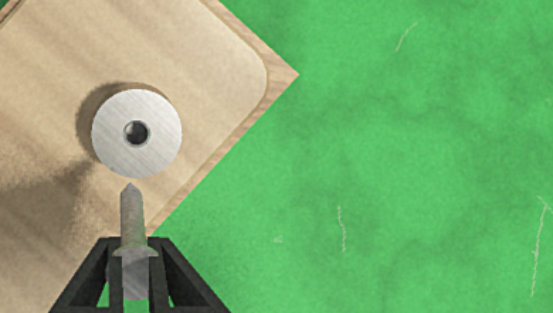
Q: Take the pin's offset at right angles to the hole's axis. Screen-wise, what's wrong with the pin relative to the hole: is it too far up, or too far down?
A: It's too far down on the screen.
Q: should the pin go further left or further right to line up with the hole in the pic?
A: further right
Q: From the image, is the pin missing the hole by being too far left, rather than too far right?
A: Yes
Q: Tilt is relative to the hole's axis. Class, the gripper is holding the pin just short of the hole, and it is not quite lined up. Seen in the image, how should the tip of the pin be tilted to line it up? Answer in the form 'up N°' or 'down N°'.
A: down 11°
